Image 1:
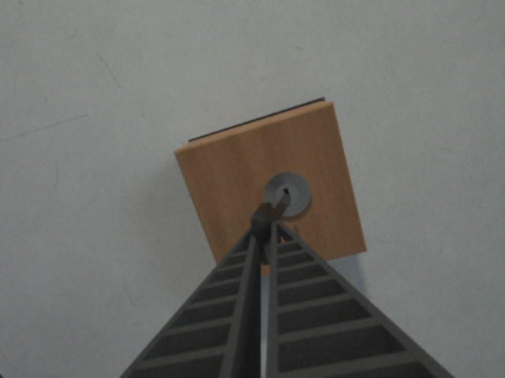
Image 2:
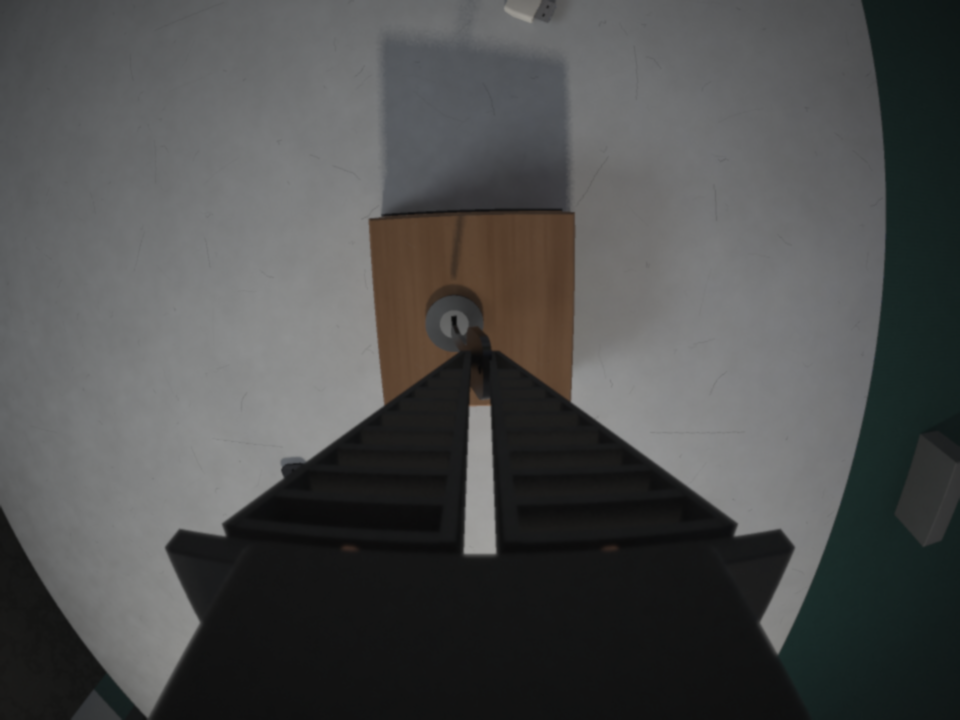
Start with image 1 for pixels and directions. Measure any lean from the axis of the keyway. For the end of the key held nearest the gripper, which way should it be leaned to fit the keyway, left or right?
right
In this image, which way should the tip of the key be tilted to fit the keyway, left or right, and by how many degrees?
Left, 15.5 degrees
